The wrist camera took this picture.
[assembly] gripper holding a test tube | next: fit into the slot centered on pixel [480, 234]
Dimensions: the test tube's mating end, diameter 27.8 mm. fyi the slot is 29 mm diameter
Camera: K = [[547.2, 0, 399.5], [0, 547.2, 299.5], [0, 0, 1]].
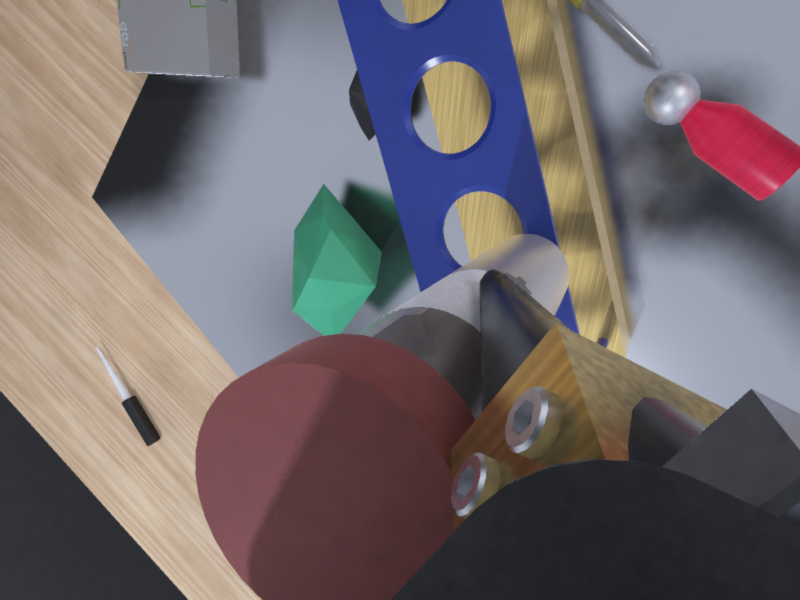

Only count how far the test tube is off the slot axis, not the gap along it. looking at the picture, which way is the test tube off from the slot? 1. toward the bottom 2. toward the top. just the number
1

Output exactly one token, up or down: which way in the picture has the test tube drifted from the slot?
down

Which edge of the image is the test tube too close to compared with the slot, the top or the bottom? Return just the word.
bottom

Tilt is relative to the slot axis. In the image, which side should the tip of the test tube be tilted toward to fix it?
Right

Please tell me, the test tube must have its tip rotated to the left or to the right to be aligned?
To the right.

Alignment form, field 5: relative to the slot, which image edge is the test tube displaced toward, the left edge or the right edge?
Right edge

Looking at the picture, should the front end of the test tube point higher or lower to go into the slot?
higher

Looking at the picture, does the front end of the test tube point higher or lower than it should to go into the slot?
lower
